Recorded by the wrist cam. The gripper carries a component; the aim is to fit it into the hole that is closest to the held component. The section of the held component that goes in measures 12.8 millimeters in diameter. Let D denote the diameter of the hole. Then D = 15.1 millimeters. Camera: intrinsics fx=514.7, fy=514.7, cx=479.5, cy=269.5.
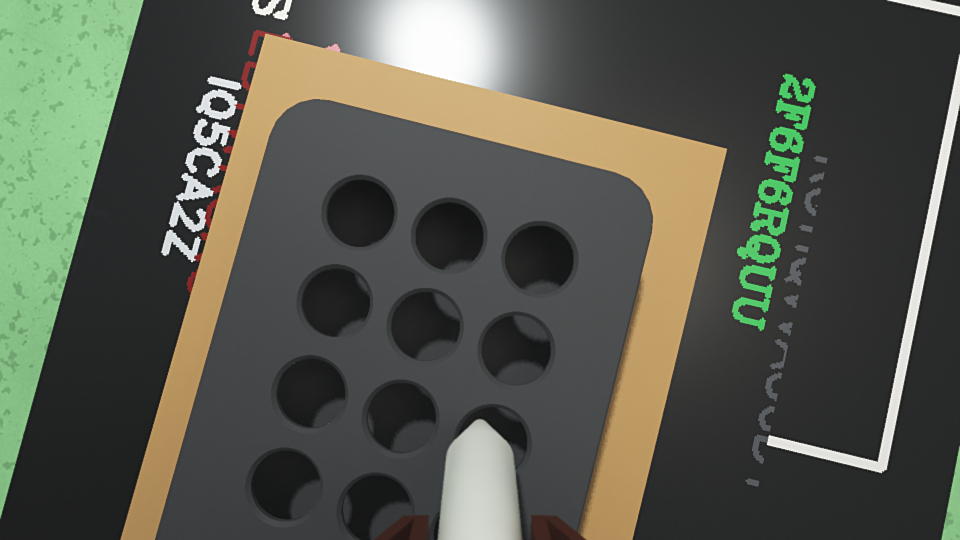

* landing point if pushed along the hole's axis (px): [480, 423]
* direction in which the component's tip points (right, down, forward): [0.00, -0.27, 0.96]
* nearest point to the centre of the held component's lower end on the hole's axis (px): [492, 446]
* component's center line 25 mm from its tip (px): [480, 512]
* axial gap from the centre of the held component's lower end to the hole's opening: 2 mm
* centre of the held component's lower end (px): [480, 426]
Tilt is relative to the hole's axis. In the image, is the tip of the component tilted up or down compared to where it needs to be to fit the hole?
up
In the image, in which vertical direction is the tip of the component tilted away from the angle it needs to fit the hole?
Up
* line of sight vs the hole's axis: 16°
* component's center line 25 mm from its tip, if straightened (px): [477, 465]
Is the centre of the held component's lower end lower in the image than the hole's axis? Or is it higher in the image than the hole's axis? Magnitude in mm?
higher, 4 mm
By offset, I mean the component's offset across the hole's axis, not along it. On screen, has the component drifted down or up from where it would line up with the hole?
Up
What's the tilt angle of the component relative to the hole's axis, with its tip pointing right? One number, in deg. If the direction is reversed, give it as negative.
-1
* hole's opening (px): [492, 443]
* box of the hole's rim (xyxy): [457, 408, 527, 479]
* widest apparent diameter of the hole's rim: 72 px
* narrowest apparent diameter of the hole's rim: 70 px
